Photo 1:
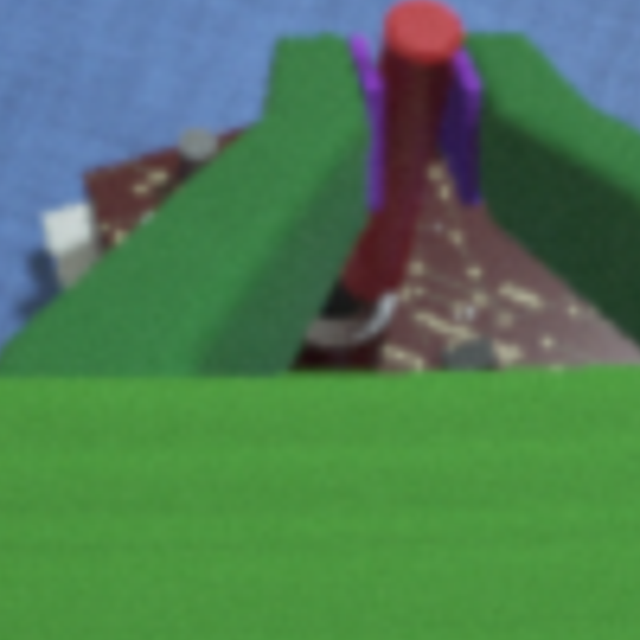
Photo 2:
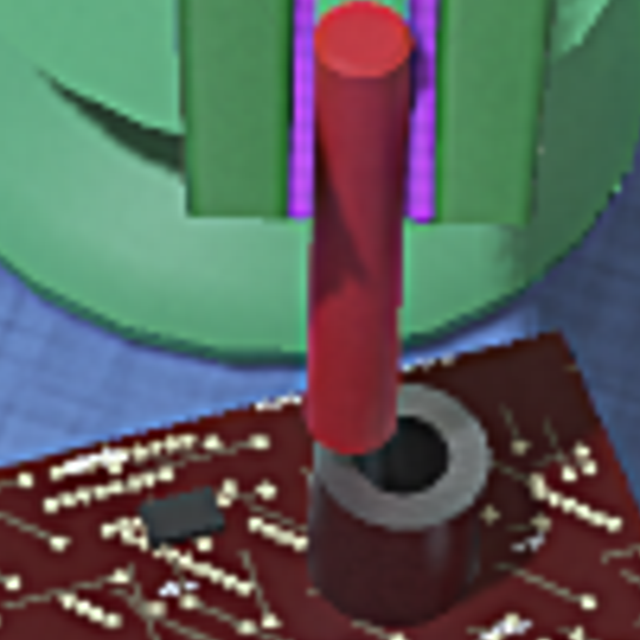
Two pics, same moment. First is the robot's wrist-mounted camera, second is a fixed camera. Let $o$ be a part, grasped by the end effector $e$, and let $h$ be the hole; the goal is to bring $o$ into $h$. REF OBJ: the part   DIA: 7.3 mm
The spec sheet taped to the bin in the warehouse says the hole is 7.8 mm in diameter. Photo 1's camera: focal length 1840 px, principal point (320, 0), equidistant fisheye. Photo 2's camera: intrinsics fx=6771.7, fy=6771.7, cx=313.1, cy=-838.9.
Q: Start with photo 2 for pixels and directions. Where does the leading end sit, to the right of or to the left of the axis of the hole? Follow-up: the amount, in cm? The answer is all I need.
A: left, 0.43 cm
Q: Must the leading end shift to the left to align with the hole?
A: no
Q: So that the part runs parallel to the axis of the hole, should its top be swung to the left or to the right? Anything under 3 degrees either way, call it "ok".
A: ok
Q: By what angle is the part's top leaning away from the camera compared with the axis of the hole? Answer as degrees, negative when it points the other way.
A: 0
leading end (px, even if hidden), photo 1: (371, 274)
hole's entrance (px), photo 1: (332, 291)
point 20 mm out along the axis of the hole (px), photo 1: (340, 203)
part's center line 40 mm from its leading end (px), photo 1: (413, 77)
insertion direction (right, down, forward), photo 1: [-0.03, 0.60, 0.80]
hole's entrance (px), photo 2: (401, 454)
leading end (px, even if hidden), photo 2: (351, 421)
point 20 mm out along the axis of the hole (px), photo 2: (417, 304)
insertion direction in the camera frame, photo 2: [-0.05, 0.72, 0.69]
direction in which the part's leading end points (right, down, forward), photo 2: [-0.01, 0.73, 0.69]
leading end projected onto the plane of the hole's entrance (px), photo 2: (348, 452)
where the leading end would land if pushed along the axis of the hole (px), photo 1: (369, 291)
